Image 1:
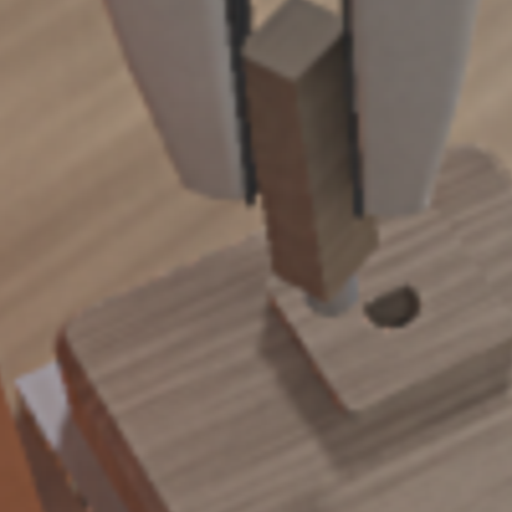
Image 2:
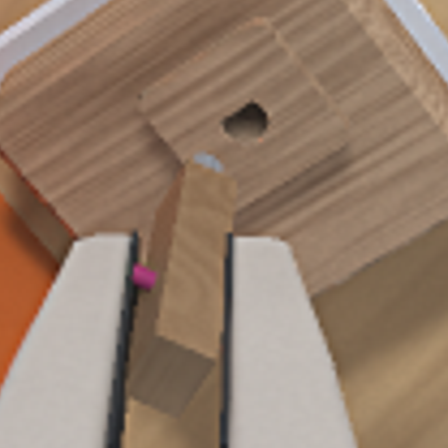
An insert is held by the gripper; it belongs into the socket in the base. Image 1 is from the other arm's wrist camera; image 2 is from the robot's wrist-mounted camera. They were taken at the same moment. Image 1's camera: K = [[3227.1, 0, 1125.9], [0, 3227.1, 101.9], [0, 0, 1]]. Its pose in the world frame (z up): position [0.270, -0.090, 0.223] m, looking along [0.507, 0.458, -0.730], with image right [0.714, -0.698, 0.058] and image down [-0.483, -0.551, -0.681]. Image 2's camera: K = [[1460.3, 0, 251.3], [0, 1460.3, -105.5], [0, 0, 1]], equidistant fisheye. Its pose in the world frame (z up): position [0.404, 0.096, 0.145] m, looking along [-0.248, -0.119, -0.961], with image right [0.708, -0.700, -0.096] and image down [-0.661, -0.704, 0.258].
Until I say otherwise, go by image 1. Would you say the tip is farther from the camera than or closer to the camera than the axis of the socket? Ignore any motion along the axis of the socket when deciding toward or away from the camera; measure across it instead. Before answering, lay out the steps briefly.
Image 1: tip at [331, 296], socket at [392, 305]
Image 2: tip at [200, 171], socket at [244, 121]
Let g be the gap along the axis, d the offset away from image 1's camera, and s the offset to the right in image 1
s ≈ -4.6 mm
In image 1 it looks 1.4 mm out along the axis: 0.58 g + 0.81 d + 0.01 s = 1.4
In image 2 it looks 5.2 mm out along the axis: 0.47 g - 0.83 d - 0.32 s = 5.2
Solving: g = 4.9 mm, d = -1.7 mm
Final answer: Closer

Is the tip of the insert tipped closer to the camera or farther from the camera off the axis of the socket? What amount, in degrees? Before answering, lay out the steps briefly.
If it were straight, the insert would be seen about 36° from end-on
It's seen about 36° from end-on
Its back end leans 36 - 36 = 0°
Final answer: 0°

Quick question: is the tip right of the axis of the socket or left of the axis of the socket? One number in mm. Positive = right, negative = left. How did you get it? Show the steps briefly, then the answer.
Tip at [331, 296], socket at [392, 305]
Gap along the axis ≈ 4.9 mm
Pushed straight in, it lands at [336, 330]
Its miss has a component of 58.2 px left
Scale that way ≈ 12.57 px/mm
Offset = 58.2 / 12.57 = 4.6 mm
Final answer: -4.6

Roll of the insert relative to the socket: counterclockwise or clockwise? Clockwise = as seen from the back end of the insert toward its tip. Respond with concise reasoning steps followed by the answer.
Across its tip, its midline runs from [314, 287] to [349, 305]
Matched to the socket, that would run from [322, 281] to [341, 310]
So it's rolled about 26° counterclockwise
Final answer: Counterclockwise

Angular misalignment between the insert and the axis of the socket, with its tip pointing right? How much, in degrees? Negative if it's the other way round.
0
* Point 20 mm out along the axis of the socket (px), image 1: [374, 155]
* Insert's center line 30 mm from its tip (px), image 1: [297, 57]
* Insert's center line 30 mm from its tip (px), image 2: [170, 358]
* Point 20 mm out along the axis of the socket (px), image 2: [232, 229]
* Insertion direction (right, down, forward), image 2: [0.05, -0.32, 0.95]
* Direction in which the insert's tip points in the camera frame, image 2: [0.05, -0.32, 0.95]
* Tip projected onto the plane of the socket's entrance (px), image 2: [204, 147]
